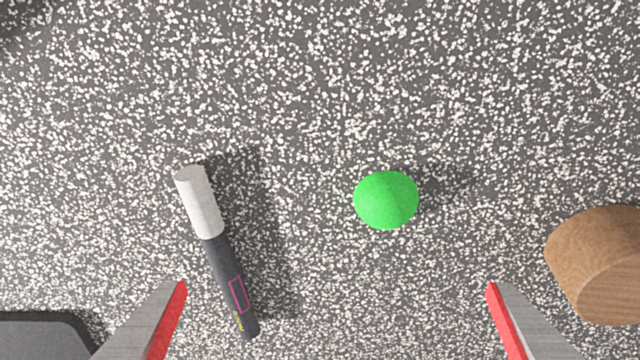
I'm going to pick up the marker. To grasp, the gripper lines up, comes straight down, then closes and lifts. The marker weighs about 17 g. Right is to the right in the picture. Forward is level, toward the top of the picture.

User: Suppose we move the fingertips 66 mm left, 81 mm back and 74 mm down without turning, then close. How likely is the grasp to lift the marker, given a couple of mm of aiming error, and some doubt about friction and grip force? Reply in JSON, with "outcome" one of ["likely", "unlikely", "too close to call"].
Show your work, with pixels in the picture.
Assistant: Open fingertips: (143, 276) and (308, 277)
Their height above the table: 14 mm
Way in: clear.
The fingers overlap it by 2 mm from their tips.
They meet a corner or a slope.
That's too steep for friction to hold.
Answer: {"outcome": "unlikely"}

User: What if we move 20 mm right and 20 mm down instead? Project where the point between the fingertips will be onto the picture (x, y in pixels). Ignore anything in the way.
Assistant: (386, 246)

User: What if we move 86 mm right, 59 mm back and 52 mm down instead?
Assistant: (491, 285)

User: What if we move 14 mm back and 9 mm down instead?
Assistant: (333, 292)

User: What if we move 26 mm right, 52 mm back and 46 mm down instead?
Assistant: (382, 284)

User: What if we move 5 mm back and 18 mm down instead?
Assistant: (334, 258)

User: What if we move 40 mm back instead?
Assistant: (332, 353)

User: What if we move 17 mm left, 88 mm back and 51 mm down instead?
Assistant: (302, 317)

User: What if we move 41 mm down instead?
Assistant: (334, 212)
